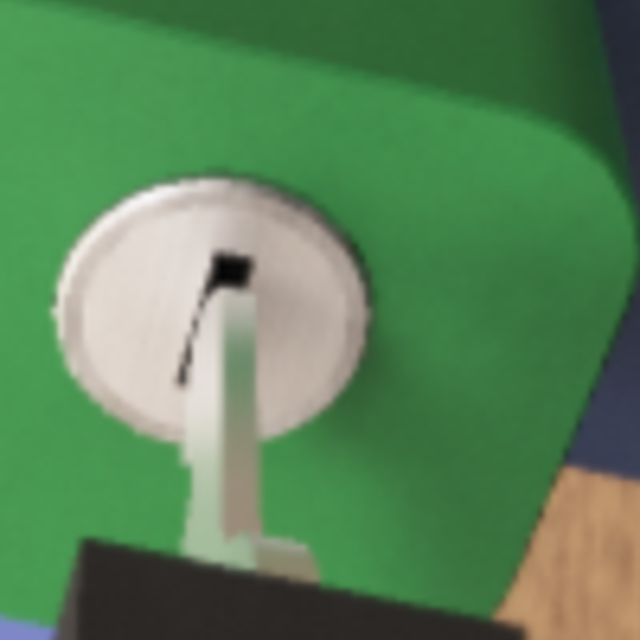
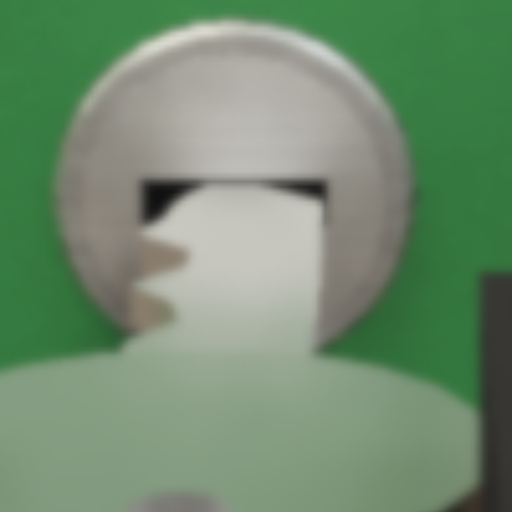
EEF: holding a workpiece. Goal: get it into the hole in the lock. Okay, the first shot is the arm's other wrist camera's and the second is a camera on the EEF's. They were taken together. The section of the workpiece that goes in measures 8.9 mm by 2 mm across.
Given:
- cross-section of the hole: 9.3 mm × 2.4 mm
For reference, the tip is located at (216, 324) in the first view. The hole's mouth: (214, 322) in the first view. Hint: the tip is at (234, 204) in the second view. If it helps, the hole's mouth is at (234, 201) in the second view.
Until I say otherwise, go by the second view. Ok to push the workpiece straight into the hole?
Yes. It's lined up and straight, so slide it straight in.
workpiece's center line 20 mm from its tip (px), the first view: (218, 547)
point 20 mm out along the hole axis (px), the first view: (215, 541)
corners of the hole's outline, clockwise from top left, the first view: (214, 249), (256, 258), (214, 393), (174, 384)
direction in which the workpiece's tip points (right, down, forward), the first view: [0.00, -0.66, 0.75]
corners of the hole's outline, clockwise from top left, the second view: (139, 178), (328, 178), (328, 225), (140, 225)
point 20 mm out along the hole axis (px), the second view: (217, 326)
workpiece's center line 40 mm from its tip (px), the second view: (187, 491)
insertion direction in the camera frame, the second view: [0.00, -0.19, 0.98]
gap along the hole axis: 0 mm
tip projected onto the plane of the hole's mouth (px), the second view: (234, 203)
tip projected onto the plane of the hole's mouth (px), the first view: (216, 323)

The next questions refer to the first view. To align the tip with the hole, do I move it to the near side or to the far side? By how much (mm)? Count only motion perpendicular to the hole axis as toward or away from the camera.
0 mm
